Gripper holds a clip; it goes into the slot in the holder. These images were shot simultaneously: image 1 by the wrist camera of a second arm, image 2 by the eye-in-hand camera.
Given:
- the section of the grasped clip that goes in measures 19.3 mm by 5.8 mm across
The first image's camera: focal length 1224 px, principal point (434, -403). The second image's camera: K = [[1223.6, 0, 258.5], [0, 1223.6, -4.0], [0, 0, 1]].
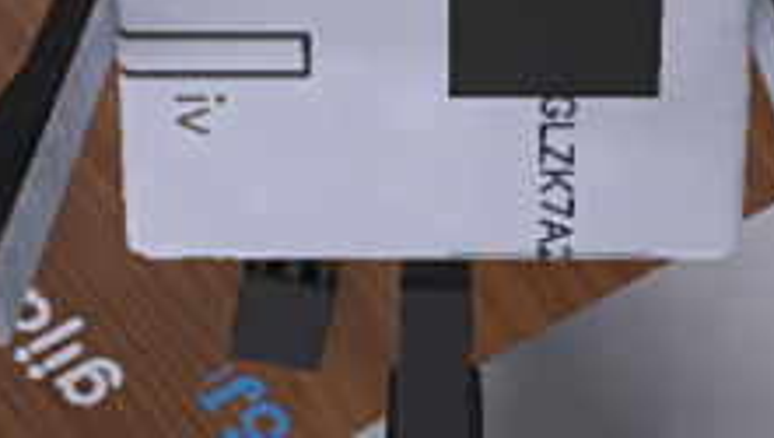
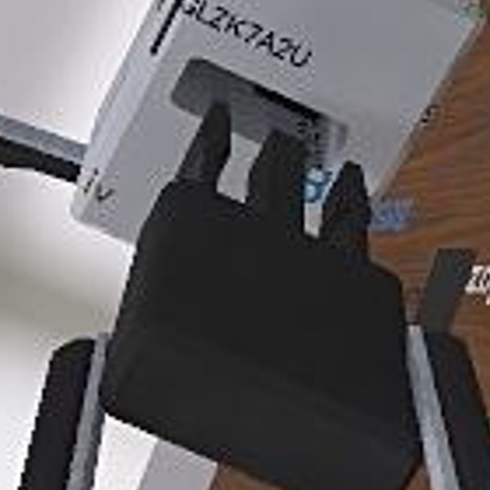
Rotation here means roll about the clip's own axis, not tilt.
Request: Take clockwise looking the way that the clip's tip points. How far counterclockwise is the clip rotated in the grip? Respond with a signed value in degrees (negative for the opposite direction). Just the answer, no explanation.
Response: -27
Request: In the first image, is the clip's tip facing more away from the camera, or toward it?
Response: Toward
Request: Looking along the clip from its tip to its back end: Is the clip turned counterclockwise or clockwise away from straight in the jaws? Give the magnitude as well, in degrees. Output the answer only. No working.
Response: Counterclockwise, 27°
